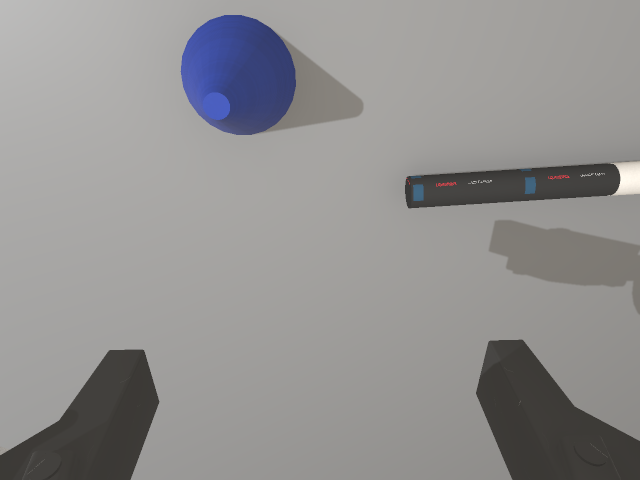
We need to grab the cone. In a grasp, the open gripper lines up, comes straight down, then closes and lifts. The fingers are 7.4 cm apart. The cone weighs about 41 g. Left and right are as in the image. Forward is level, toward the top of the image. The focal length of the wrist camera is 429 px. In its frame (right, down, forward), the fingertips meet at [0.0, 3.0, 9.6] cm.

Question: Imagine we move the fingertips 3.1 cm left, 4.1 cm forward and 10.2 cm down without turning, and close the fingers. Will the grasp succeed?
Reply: Yes

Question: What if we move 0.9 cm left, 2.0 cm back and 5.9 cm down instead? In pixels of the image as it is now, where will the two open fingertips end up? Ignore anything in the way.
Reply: [188, 290] and [391, 285]

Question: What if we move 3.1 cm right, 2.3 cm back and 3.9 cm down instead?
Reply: [298, 332] and [521, 327]
